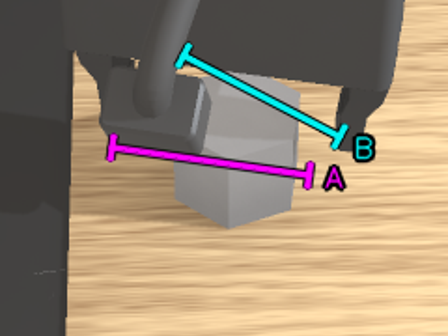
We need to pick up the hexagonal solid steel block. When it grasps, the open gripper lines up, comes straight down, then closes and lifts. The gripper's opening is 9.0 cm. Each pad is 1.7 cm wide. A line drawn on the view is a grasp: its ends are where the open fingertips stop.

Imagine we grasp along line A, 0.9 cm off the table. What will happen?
It's held firmly, and lifts cleanly.
